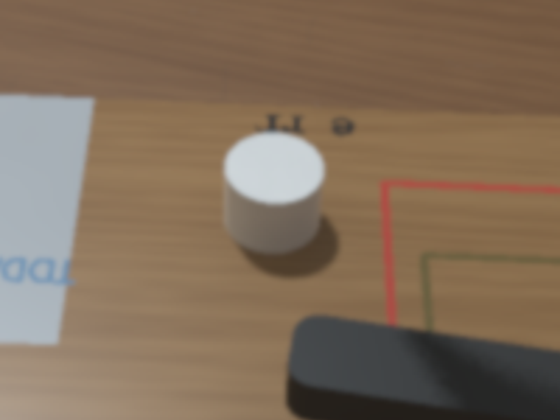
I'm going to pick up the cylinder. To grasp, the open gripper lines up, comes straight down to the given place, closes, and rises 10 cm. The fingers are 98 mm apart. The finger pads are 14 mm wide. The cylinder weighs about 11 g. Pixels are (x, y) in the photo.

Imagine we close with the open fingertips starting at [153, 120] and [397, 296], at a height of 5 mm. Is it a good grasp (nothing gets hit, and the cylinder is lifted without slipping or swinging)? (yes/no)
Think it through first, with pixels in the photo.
Way in: clear.
The fingers overlap it by 16 mm from their tips.
Width at the pads: 27 mm
Once gripped, the pads press on it head-on.
Weight: about 11 g
Center of mass: [272, 192], 0 mm horizontally from the middle of where it's gripped
The pads can hold that.
Answer: yes
